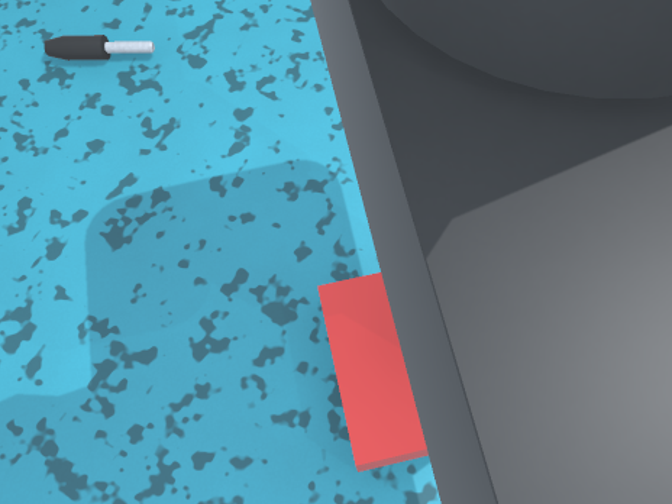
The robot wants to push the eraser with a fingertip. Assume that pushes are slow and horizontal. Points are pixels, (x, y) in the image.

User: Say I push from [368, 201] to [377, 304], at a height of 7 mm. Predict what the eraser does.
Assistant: It slides along with almost no turn.
